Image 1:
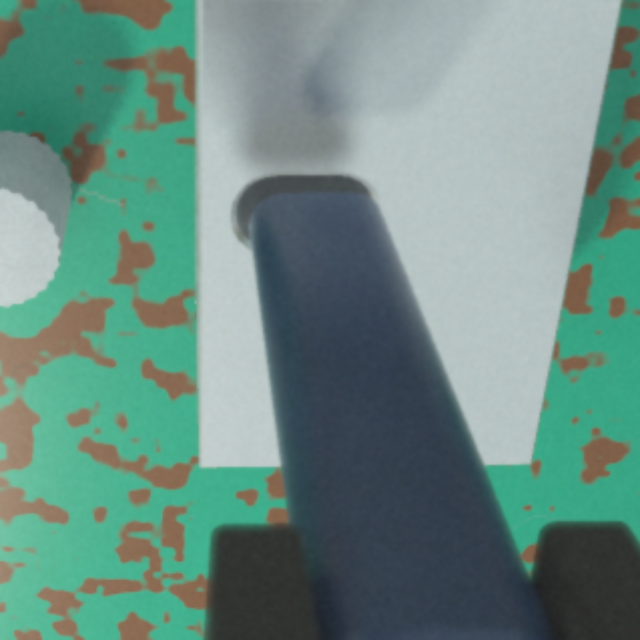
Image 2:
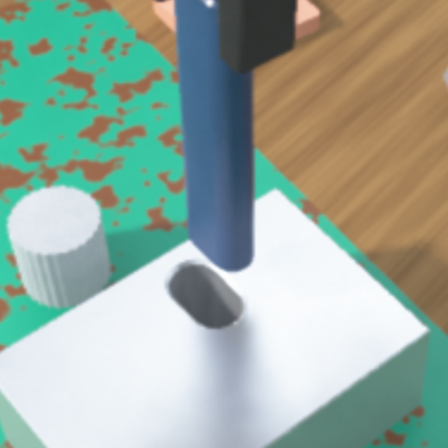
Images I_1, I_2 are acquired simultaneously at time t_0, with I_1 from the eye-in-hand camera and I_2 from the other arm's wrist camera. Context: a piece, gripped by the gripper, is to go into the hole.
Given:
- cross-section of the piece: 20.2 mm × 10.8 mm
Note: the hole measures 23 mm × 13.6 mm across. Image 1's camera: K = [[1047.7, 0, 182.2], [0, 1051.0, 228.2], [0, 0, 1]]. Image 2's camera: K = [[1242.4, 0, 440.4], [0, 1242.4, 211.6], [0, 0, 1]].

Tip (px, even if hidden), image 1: (315, 222)
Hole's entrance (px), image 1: (306, 215)
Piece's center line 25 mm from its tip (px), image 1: (338, 308)
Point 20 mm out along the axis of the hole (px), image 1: (320, 278)
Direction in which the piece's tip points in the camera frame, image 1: [0.00, -0.44, 0.90]
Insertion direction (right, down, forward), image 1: [-0.01, -0.48, 0.88]
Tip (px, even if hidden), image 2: (221, 247)
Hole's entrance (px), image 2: (206, 293)
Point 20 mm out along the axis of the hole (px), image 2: (200, 244)
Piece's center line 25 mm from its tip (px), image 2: (219, 178)
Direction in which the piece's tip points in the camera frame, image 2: [-0.11, 0.67, 0.73]
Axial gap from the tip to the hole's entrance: 13.8 mm
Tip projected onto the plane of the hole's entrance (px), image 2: (224, 280)
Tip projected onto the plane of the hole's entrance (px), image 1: (305, 182)

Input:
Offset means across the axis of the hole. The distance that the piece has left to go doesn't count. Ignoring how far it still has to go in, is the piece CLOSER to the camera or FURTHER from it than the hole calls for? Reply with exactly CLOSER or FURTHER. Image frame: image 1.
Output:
CLOSER

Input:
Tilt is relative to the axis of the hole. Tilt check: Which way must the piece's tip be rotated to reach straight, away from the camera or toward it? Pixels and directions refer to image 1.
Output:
The tip must be rotated 2° toward the camera.

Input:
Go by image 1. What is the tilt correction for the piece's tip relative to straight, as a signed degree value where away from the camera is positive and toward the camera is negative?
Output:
-2°
